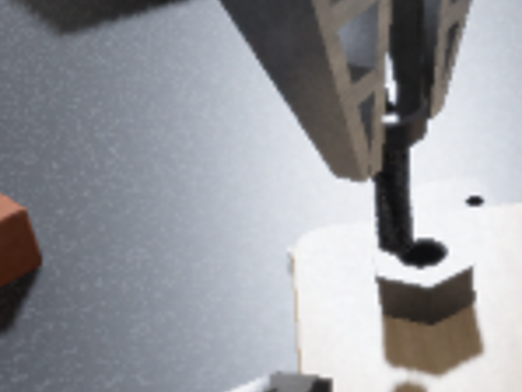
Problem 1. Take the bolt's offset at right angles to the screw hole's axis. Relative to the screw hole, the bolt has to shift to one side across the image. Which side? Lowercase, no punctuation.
right

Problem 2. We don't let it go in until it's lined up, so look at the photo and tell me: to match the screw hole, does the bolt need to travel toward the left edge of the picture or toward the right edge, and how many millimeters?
Toward the right edge, 3 mm

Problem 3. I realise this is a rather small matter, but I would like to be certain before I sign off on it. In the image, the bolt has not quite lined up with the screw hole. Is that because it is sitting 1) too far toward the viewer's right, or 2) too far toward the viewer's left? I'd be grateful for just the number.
2

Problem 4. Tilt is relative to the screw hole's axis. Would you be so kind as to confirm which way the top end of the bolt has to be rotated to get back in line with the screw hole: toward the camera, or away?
Away

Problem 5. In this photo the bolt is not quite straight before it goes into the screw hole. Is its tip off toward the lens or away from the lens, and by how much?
Away from the lens, 4°

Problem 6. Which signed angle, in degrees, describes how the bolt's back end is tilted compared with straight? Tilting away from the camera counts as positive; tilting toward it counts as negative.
-4°

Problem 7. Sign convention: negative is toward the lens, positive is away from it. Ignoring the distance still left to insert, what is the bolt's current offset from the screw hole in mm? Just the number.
-3
